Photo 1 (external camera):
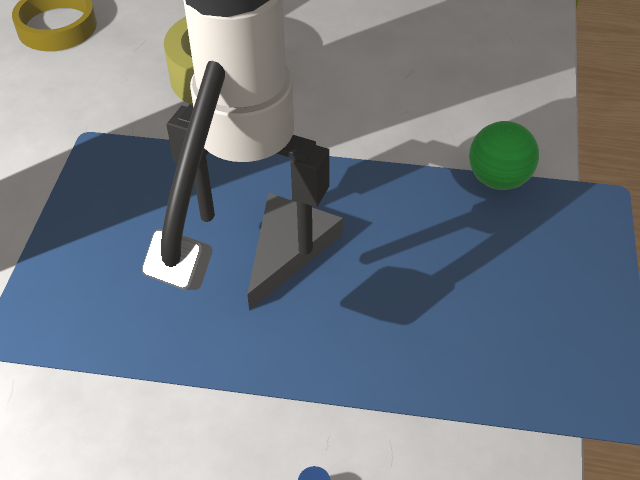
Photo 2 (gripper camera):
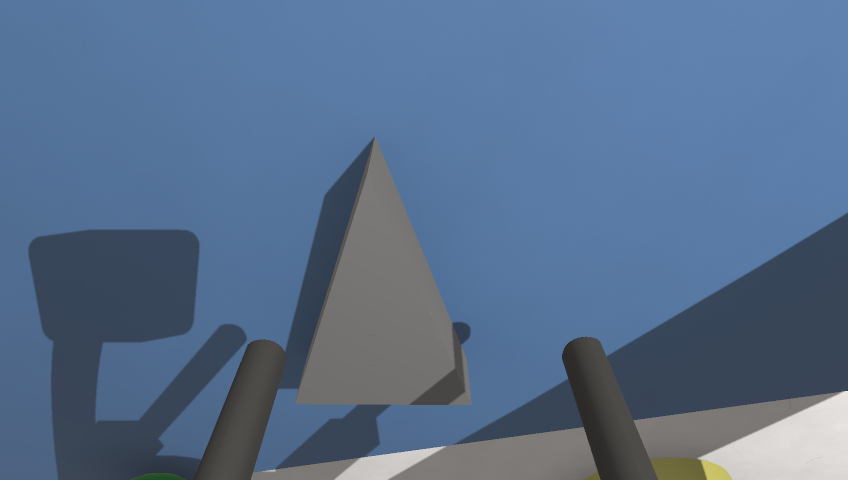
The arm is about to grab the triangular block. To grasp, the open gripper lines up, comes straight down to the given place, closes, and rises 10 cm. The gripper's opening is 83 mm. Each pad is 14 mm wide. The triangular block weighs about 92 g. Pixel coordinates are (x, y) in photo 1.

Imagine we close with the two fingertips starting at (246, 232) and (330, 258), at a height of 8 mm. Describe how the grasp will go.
It's held firmly, and lifts cleanly.
